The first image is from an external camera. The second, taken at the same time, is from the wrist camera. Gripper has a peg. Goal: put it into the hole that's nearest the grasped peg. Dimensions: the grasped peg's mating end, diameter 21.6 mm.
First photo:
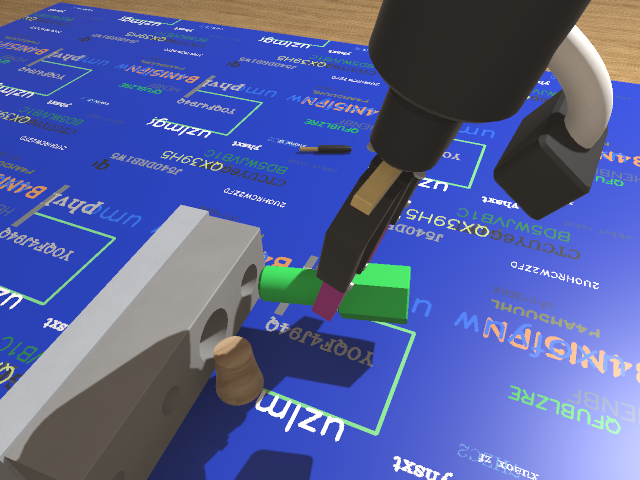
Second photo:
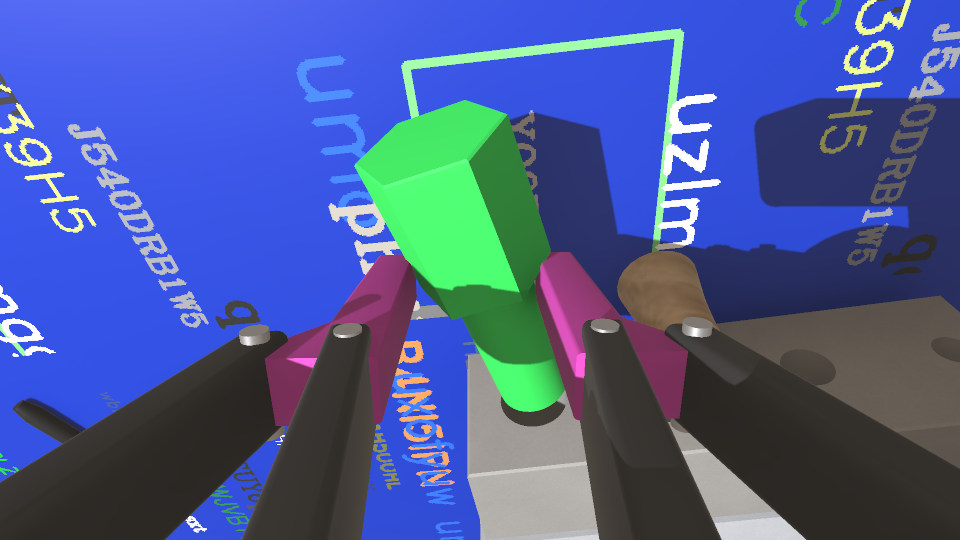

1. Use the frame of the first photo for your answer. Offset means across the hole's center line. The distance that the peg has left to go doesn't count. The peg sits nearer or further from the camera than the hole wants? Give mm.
Nearer, 3.3 mm.
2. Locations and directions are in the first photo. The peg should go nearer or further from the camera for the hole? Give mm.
Further, 3.3 mm.
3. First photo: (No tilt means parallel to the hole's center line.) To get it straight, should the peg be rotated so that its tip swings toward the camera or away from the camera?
Away from the camera
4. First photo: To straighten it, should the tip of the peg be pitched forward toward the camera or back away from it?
The tip should be pitched back away from the camera.
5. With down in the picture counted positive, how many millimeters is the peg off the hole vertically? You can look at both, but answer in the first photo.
-1.1 mm
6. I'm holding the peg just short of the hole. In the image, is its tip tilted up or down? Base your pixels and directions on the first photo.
Down
